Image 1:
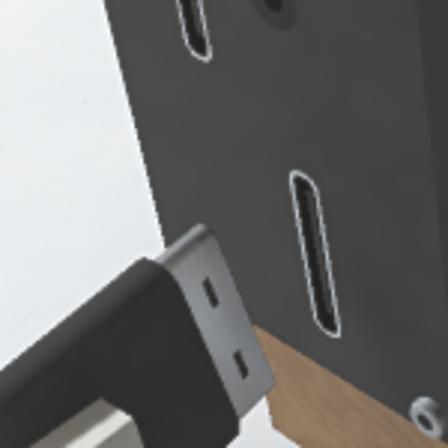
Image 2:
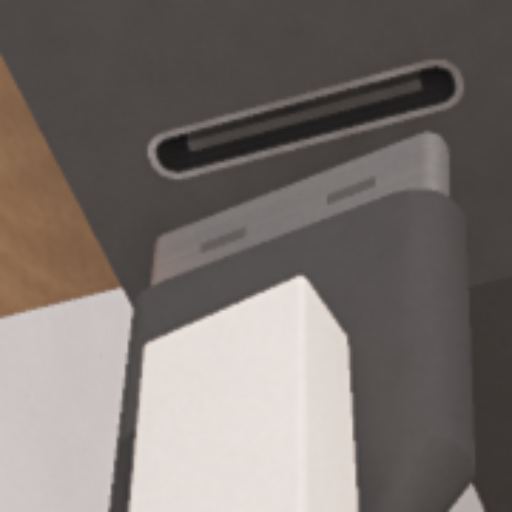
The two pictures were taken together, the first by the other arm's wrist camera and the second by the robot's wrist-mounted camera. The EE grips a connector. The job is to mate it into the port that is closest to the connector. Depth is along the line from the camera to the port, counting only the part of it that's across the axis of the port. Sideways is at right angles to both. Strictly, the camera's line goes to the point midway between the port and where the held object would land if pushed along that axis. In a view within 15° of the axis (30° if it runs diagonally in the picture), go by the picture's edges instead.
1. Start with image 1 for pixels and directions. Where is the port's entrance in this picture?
(316, 257)

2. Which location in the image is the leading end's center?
(238, 307)

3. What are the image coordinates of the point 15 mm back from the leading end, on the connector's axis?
(166, 371)

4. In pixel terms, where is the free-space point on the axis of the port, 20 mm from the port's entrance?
(223, 330)

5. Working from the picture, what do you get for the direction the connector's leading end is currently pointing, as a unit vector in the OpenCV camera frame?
[0.60, -0.49, 0.64]

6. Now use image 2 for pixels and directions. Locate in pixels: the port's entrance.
(303, 120)

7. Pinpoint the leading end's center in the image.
(297, 198)

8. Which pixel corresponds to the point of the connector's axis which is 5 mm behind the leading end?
(296, 233)

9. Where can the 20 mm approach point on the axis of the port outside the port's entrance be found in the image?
(303, 243)

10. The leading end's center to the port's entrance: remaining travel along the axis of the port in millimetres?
15 mm

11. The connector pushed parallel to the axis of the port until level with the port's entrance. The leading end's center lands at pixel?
(297, 106)

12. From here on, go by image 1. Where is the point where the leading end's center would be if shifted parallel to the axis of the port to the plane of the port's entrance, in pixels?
(307, 252)

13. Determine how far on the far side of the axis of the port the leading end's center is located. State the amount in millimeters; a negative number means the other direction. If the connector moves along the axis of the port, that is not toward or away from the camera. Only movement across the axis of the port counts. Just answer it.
1

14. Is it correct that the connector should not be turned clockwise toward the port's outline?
No

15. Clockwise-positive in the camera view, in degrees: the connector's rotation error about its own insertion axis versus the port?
-10.6°

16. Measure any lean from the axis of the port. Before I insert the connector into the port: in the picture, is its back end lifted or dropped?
Dropped

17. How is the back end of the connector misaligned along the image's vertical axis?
Tilted down

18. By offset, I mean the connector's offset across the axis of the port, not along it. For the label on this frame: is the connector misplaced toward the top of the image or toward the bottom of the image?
Top

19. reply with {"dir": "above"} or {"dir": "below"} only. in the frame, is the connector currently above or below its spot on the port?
{"dir": "above"}

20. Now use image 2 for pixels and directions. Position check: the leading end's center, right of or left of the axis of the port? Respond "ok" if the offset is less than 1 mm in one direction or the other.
ok
